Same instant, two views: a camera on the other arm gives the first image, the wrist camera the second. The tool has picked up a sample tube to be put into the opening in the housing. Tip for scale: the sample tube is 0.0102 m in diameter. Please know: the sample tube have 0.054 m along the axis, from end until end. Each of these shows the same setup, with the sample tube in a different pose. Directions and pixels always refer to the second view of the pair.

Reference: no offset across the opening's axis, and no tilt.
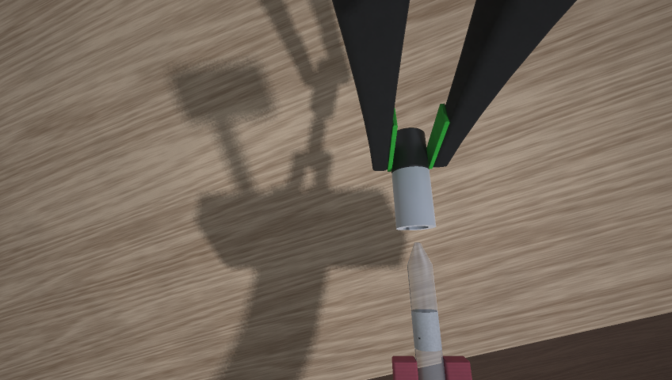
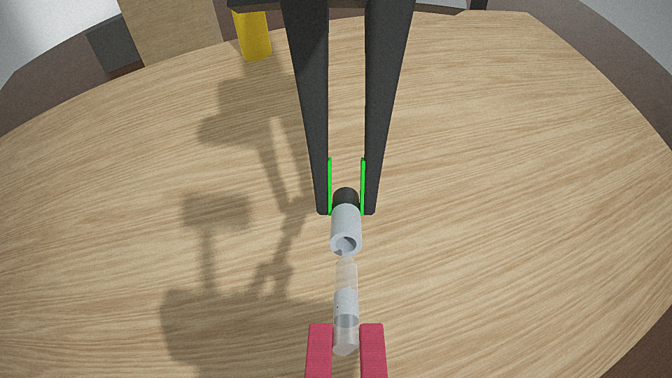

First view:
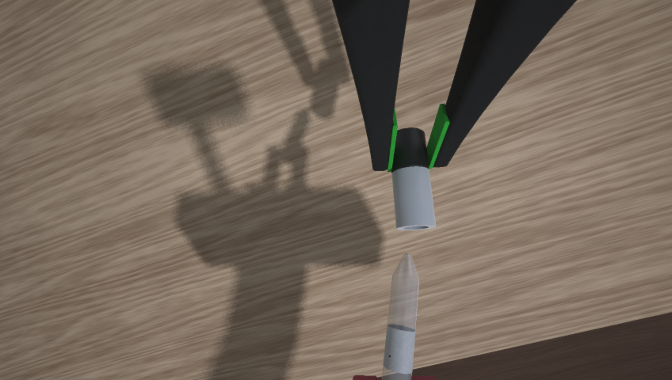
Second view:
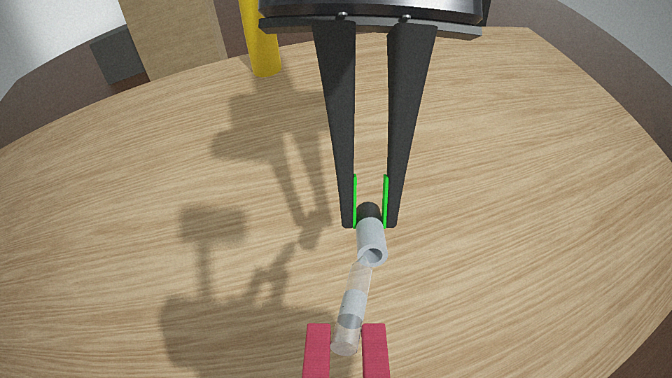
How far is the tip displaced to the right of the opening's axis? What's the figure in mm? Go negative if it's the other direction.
-4.6

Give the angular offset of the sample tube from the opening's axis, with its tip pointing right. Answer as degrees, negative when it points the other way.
10

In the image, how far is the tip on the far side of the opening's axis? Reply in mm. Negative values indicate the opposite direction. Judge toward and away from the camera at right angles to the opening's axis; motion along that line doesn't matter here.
-9.3

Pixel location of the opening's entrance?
[372, 255]

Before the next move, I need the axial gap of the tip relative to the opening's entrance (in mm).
11.3 mm

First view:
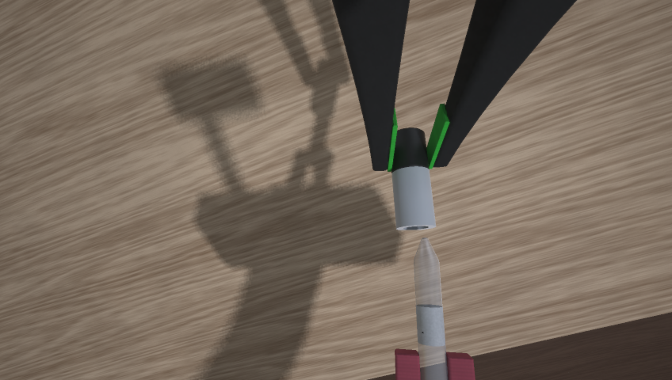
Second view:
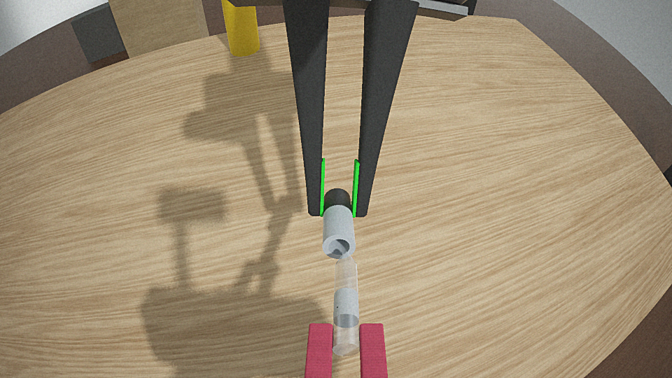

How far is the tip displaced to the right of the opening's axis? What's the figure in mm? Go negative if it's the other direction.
3.2

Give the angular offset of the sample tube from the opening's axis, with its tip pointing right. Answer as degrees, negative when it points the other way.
3

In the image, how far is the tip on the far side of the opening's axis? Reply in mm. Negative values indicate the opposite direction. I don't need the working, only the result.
0.2

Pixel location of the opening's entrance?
[339, 247]

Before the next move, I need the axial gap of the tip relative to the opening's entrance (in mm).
4.6 mm

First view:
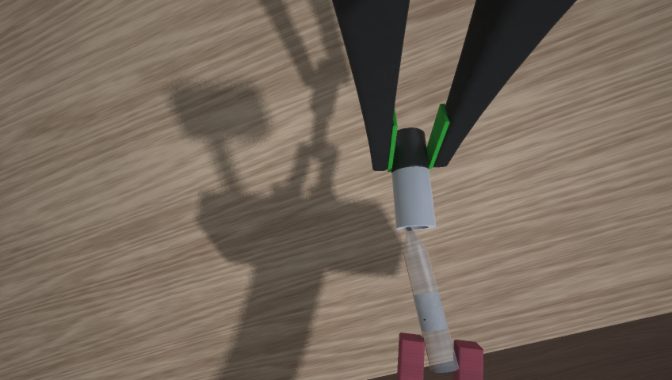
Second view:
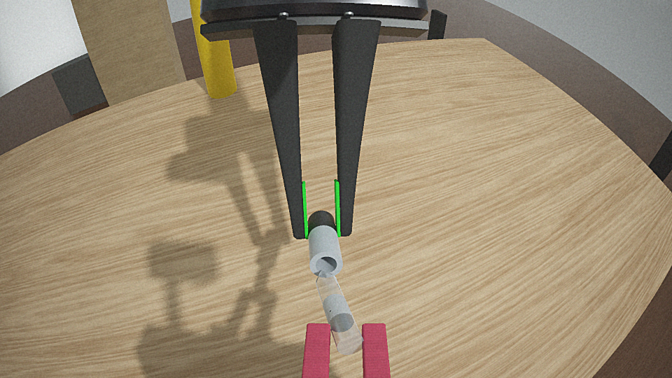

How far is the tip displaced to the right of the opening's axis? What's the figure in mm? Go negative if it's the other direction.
-2.3

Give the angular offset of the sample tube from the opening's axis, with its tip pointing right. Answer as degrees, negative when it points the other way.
-8

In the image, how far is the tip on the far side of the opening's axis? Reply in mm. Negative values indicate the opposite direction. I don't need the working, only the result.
4.1

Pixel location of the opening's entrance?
[326, 265]

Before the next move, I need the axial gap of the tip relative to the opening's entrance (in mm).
0.4 mm

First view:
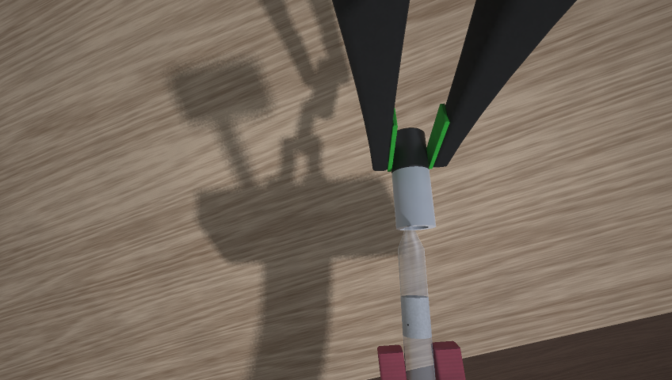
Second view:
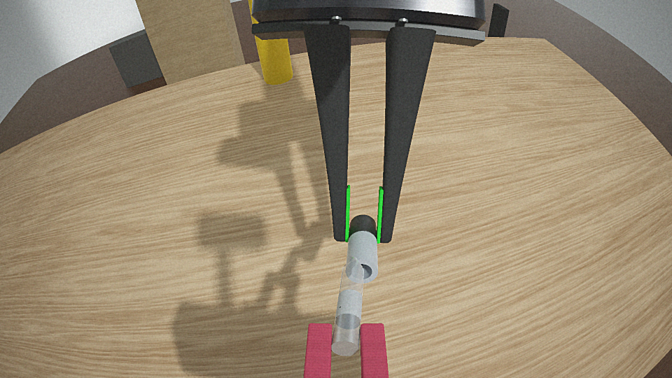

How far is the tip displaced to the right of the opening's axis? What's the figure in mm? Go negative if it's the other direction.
-4.1

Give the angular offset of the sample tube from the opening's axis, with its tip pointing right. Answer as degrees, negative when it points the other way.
1

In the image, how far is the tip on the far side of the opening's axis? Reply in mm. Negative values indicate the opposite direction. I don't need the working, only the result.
-8.7

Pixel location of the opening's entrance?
[361, 271]

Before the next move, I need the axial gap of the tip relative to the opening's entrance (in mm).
0.2 mm

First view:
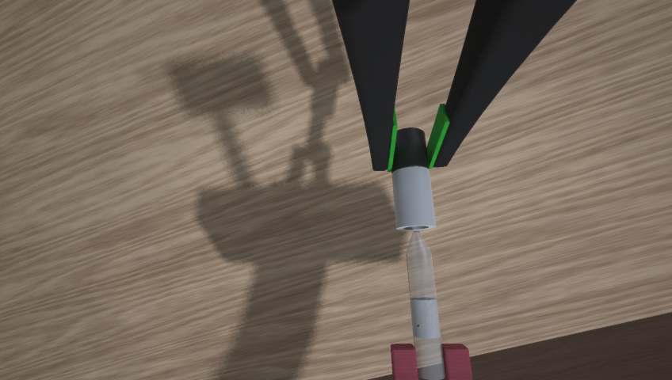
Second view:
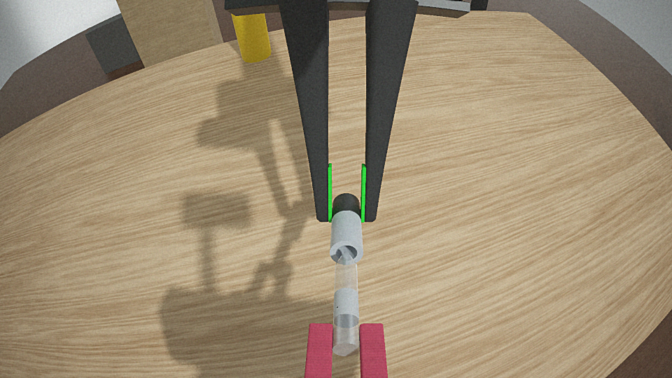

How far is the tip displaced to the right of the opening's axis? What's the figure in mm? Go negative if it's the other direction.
-0.2

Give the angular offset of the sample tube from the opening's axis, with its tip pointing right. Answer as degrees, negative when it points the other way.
0

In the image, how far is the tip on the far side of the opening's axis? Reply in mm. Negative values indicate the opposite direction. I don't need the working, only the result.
-1.5

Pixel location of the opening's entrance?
[346, 253]

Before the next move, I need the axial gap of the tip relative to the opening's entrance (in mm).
1.7 mm
